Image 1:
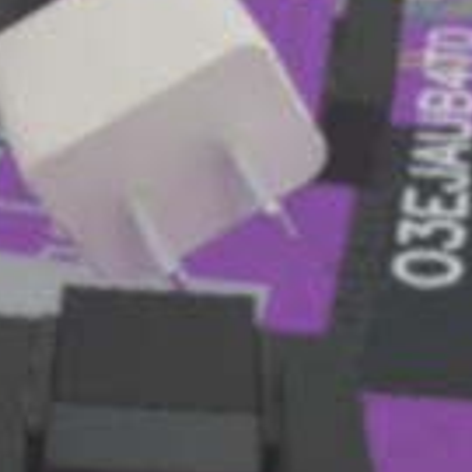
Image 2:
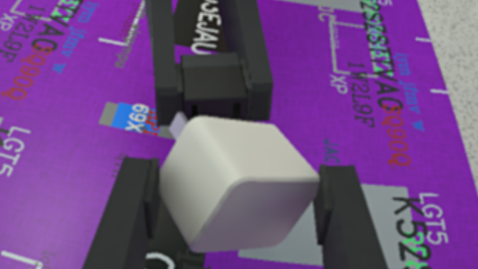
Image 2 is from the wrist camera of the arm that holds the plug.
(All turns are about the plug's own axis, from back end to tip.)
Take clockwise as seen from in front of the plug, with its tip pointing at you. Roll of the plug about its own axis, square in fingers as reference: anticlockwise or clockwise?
Anticlockwise
